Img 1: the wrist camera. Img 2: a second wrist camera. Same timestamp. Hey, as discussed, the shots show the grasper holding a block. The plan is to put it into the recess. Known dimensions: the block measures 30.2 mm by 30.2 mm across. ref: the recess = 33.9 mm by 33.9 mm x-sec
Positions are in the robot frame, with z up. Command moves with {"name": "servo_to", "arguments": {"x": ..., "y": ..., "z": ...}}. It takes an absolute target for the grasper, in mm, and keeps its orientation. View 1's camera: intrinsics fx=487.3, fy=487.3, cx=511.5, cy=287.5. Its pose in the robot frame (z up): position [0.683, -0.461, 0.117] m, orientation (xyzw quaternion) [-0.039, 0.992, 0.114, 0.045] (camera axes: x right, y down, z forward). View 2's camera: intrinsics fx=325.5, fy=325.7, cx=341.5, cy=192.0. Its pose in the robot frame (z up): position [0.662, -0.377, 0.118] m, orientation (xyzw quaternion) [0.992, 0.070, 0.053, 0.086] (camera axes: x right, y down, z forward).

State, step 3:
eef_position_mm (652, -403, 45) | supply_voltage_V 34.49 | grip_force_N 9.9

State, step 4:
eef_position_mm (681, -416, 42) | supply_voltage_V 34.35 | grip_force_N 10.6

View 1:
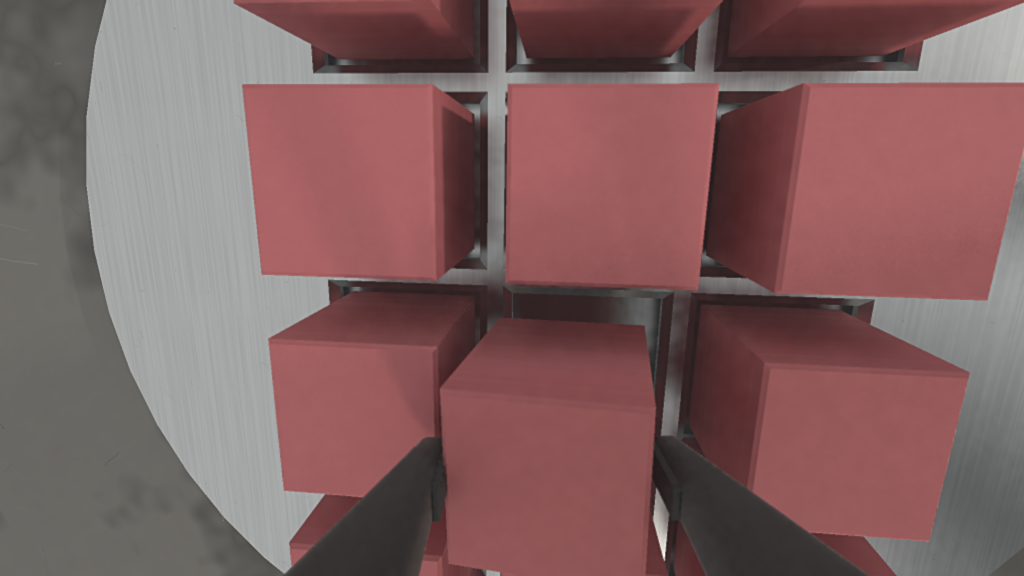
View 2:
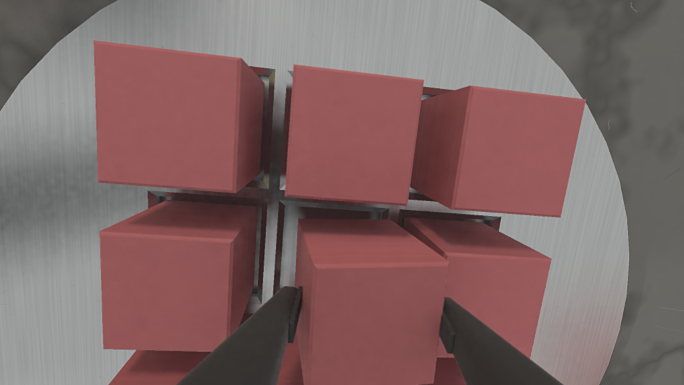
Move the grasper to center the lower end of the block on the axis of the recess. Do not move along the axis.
{"name": "servo_to", "arguments": {"x": 678, "y": -417, "z": 42}}
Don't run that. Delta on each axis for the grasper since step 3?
(29, -13, -3)
